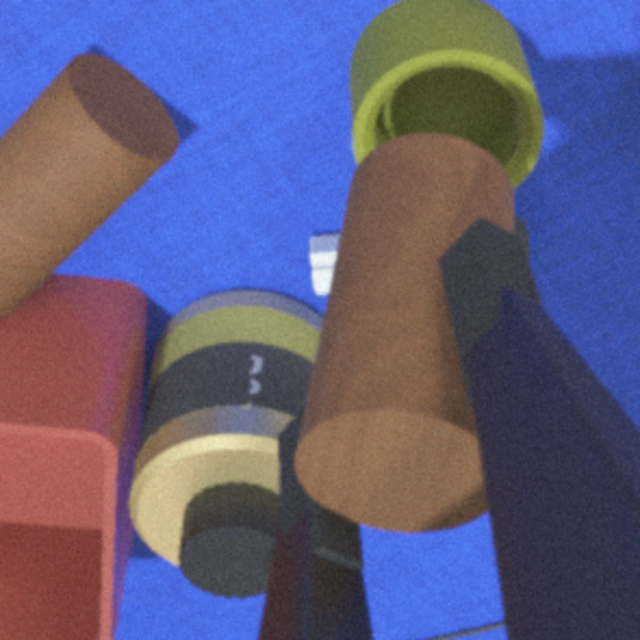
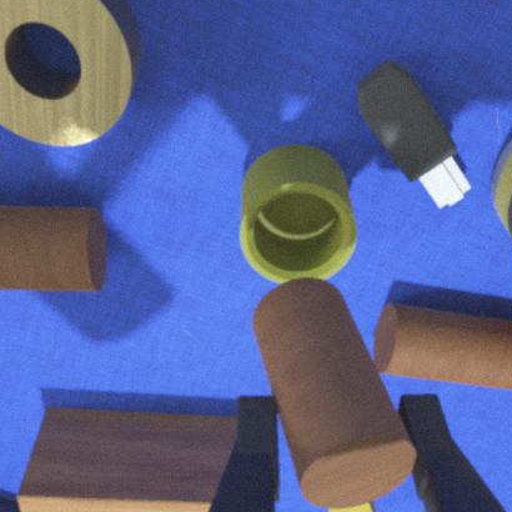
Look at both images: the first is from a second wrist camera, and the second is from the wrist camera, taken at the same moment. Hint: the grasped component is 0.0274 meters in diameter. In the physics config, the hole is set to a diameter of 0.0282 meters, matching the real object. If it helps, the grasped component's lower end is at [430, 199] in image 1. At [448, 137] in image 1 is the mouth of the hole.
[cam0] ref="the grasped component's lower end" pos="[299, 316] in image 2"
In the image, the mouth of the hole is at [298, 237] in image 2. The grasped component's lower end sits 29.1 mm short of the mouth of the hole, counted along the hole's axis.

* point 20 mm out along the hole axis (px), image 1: [458, 196]
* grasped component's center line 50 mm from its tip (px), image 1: [401, 443]
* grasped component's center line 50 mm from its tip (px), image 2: [352, 456]
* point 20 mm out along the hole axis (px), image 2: [302, 274]
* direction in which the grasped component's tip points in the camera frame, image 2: [-0.25, -0.69, 0.68]
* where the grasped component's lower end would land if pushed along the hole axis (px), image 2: [294, 259]
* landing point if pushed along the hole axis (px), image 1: [418, 112]

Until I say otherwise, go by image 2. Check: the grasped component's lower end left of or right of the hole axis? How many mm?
left, 2.0 mm

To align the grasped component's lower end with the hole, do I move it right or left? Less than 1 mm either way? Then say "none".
right

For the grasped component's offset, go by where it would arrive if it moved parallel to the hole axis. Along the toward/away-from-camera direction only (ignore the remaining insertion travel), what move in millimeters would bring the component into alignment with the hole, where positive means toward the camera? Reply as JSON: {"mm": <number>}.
{"mm": 7.8}

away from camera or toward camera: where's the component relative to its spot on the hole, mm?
away from camera, 7.8 mm

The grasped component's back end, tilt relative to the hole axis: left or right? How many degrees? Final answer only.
right, 10.8 deg

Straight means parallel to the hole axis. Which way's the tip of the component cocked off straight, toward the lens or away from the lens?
Toward

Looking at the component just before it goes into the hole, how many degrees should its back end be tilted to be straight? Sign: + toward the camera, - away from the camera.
+4.2°

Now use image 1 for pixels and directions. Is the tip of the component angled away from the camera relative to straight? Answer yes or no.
no

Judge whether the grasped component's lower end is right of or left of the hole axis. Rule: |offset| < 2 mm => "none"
left

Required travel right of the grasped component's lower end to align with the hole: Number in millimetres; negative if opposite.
4.8
